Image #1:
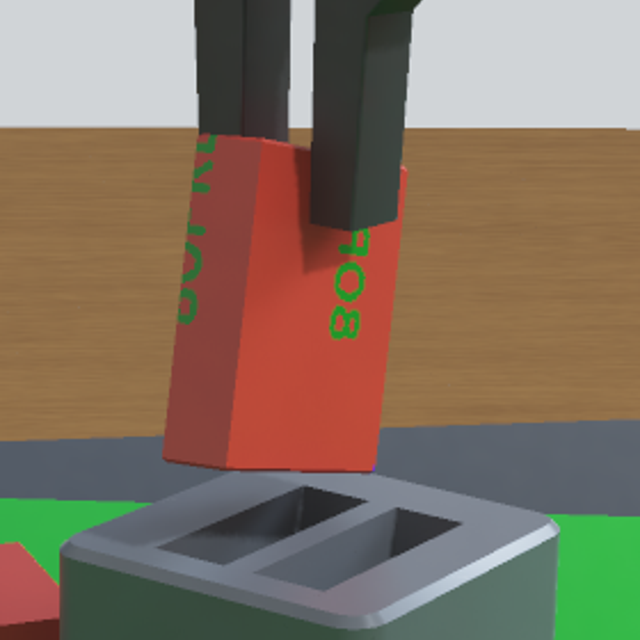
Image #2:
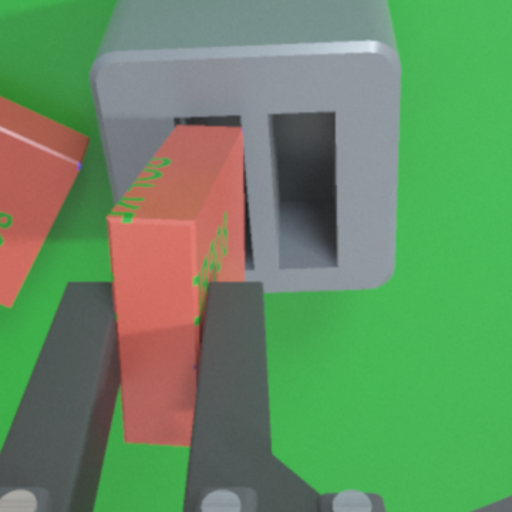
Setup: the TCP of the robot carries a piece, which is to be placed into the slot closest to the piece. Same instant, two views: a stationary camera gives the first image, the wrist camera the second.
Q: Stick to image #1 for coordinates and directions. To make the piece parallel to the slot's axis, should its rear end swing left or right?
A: left

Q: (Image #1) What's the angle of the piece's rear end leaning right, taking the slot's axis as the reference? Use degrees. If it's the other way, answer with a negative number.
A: 5

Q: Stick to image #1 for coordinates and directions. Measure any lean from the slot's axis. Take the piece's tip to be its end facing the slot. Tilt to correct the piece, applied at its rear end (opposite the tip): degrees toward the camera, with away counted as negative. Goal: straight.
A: 14°

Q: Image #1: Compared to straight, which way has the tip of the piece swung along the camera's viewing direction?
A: Toward the camera

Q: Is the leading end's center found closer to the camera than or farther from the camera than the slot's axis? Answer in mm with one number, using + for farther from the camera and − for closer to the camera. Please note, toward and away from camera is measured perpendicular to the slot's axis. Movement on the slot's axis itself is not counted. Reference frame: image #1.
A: 1

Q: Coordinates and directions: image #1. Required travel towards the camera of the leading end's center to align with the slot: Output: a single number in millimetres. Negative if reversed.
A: 1

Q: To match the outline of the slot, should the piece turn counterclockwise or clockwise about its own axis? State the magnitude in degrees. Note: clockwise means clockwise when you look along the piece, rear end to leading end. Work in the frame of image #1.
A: 3 deg counterclockwise

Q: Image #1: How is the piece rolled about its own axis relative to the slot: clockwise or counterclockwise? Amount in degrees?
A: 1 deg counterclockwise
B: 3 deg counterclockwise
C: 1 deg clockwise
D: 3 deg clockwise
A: D
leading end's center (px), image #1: (271, 468)
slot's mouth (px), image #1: (265, 523)
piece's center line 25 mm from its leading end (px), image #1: (288, 313)
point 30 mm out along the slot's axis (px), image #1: (268, 343)
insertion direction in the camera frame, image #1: [-0.06, 0.96, 0.27]
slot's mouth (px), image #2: (216, 198)
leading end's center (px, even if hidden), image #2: (212, 218)
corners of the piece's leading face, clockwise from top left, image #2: (180, 127), (240, 129), (242, 303), (187, 300)
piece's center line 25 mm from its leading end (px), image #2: (189, 269)
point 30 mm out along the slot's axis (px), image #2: (205, 290)
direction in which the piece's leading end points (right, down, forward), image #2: [0.08, -0.40, 0.91]
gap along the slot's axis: 9 mm
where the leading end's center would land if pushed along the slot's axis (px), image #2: (215, 193)
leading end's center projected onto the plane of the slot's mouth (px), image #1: (270, 521)

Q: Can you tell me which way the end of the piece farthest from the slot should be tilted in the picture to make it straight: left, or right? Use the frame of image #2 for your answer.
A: Right

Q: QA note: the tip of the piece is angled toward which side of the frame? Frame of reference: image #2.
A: Right
